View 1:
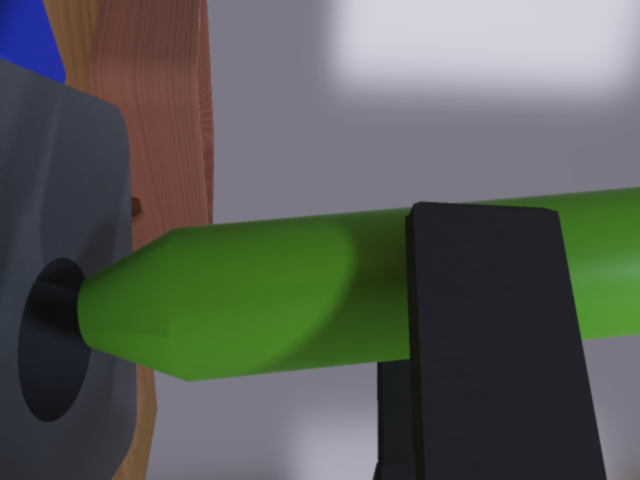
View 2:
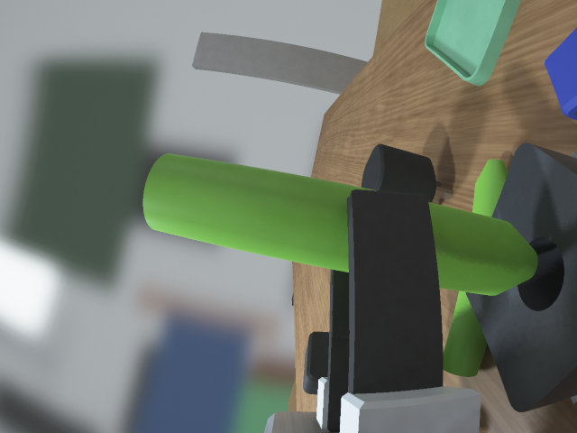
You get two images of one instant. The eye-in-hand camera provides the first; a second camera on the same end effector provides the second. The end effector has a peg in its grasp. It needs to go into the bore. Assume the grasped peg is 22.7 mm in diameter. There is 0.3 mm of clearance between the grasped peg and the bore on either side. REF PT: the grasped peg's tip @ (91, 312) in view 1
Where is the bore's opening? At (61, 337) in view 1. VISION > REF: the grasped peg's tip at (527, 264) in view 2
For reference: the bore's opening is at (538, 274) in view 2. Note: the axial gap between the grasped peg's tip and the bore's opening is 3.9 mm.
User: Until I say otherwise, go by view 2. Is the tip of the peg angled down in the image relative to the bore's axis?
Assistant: yes
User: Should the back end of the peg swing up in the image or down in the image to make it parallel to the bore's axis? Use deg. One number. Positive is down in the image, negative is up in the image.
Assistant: +6
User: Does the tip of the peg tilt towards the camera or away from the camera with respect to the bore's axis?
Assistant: towards
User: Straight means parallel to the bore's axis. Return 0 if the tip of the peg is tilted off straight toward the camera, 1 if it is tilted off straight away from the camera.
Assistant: 0
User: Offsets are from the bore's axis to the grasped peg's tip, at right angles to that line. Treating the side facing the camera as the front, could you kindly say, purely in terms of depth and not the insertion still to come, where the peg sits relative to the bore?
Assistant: Behind it
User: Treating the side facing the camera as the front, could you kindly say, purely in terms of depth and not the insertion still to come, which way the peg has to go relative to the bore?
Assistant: Toward the front
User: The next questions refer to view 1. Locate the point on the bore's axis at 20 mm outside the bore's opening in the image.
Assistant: (199, 339)
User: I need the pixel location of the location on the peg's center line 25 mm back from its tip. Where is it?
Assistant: (261, 296)
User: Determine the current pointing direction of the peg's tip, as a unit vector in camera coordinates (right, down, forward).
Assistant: [-0.99, 0.09, -0.06]
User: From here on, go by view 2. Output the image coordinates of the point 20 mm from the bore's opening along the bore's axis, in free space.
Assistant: (493, 273)
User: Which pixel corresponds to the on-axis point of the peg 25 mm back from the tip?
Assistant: (466, 251)
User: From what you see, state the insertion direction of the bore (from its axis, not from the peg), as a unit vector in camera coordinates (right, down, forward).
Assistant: [1.00, 0.09, -0.03]
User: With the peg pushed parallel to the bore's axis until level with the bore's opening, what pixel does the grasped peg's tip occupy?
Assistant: (535, 264)
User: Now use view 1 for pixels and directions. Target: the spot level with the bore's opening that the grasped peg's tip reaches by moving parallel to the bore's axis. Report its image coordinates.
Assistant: (64, 312)
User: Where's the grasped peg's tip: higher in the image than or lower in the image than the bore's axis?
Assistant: higher
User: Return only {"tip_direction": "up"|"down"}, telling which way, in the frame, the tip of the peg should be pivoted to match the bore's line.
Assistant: {"tip_direction": "up"}
